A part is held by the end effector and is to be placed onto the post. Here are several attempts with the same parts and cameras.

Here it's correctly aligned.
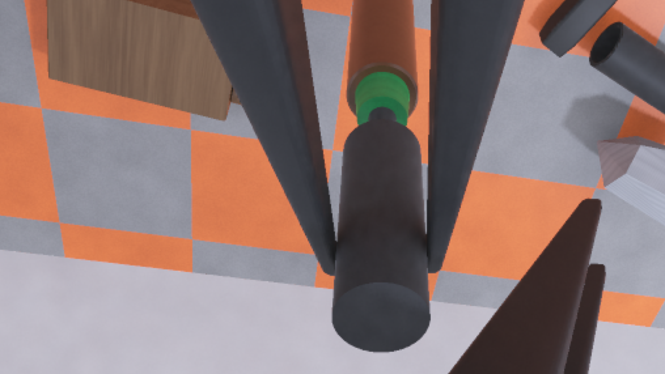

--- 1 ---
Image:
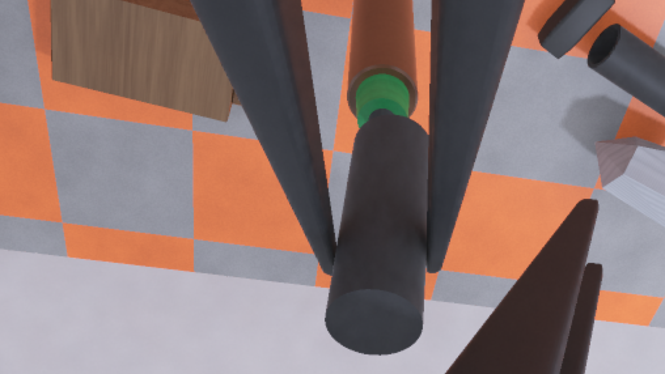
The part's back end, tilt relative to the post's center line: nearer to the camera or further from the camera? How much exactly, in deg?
3° further
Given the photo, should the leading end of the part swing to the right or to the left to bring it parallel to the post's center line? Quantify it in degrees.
4° left
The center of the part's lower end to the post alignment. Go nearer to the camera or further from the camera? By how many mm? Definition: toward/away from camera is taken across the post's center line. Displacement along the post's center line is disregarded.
3.4 mm further
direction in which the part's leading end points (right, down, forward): [0.05, -0.74, 0.67]

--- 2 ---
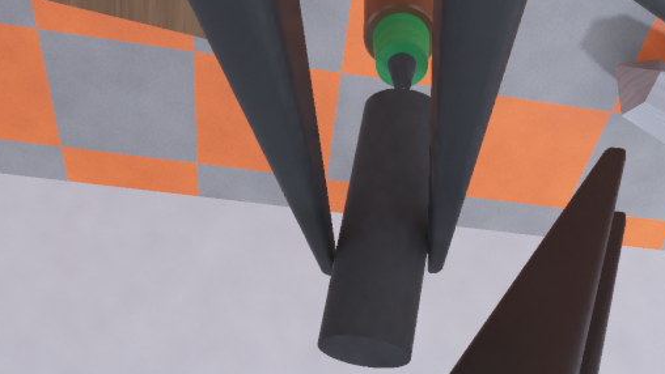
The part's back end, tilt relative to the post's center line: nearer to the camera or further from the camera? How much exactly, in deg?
16° further
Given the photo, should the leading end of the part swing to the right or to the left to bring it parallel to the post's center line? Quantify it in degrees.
10° left
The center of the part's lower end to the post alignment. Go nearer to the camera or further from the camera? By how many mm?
3.2 mm further
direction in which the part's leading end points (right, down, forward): [0.14, -0.92, 0.36]

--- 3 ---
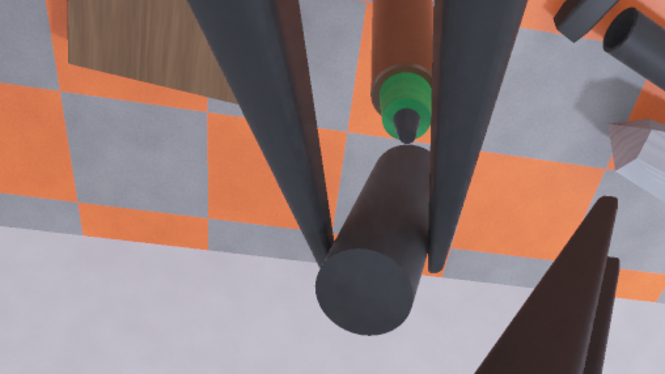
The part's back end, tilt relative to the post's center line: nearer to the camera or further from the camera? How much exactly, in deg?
16° nearer
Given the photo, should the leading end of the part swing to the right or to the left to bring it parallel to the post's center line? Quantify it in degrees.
9° left
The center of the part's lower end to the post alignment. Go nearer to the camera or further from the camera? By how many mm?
3.3 mm nearer
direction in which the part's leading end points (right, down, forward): [0.15, -0.52, 0.84]

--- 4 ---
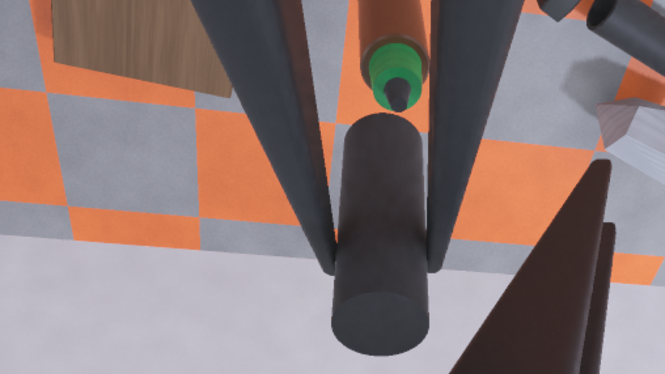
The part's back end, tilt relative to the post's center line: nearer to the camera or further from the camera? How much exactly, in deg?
2° further
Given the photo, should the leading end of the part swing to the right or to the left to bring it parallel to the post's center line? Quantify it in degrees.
3° left
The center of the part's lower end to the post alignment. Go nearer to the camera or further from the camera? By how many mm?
1.1 mm further
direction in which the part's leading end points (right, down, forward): [-0.01, -0.75, 0.66]

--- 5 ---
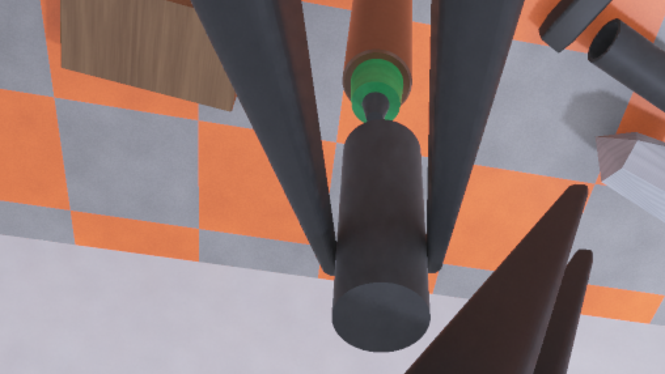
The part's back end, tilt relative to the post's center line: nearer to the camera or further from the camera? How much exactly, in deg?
0°
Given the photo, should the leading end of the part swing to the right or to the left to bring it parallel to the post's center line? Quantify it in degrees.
1° right
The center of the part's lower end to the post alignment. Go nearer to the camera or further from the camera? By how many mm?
0.8 mm further
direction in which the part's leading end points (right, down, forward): [-0.02, -0.70, 0.71]

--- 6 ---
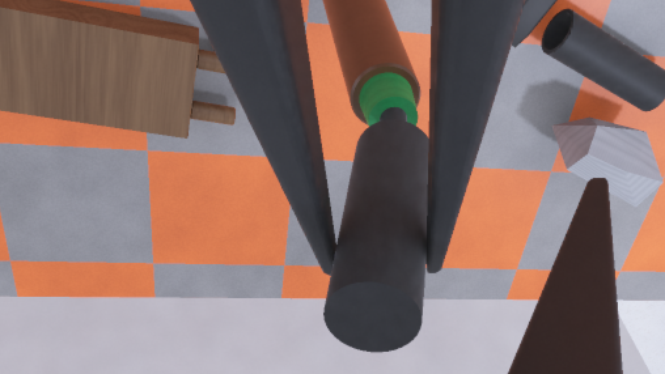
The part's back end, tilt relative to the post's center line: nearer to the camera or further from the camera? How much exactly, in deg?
4° nearer
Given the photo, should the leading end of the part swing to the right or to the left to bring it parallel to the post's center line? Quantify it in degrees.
14° left
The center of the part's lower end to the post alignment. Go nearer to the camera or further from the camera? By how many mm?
1.5 mm further
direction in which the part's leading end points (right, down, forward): [0.06, -0.70, 0.71]

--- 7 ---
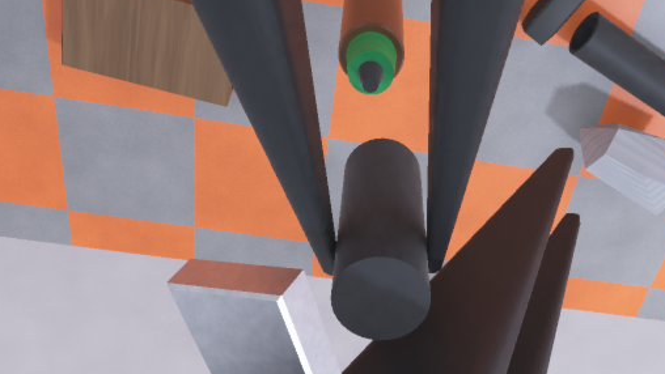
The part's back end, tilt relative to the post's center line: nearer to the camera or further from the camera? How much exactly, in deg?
7° nearer
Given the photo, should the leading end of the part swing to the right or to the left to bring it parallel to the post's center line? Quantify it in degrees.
0°
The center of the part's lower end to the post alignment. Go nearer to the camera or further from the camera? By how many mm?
7.3 mm nearer
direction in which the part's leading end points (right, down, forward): [-0.03, -0.57, 0.82]
